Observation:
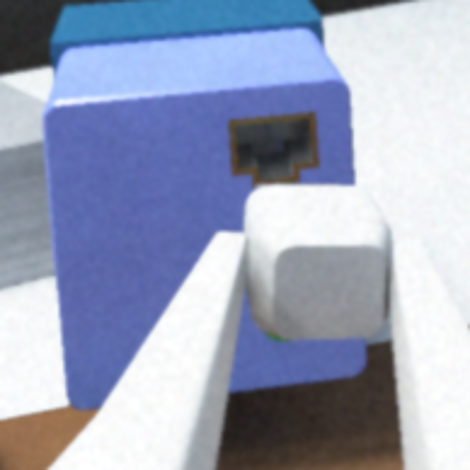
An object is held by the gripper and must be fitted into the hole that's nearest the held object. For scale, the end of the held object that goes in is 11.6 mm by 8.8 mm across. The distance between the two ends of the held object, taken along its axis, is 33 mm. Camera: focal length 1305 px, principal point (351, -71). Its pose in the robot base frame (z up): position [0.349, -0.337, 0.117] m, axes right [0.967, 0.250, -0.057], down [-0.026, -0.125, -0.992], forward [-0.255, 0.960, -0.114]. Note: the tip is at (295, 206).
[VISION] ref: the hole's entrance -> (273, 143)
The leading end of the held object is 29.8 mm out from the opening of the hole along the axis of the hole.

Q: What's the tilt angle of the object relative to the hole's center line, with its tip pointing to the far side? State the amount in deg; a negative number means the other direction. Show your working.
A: If it were straight, the object would be seen about 19° from end-on
It's seen about 18° from end-on
Its rear end leans 19 - 18 = 1° to the near side, so its tip points to the far side
Answer: +1
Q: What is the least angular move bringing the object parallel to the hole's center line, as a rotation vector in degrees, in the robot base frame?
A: [1, 0, 0]
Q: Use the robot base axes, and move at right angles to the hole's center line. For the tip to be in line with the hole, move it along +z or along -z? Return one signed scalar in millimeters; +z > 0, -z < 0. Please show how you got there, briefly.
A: Move right ≈ 0.0 mm, along [0.89, 0.38, 0.26]
Move to the far side ≈ -1.0 mm, along [0.24, 0.10, -0.96]
z: 0.0 × 0.26 + -1.0 × -0.96 = 1.0 mm
Answer: +1.0
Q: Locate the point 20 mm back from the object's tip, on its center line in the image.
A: (314, 253)
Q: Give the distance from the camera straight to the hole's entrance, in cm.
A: 21.7 cm
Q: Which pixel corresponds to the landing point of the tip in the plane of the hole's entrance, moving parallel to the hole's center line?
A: (275, 149)
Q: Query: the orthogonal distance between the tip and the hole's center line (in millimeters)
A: 1.0
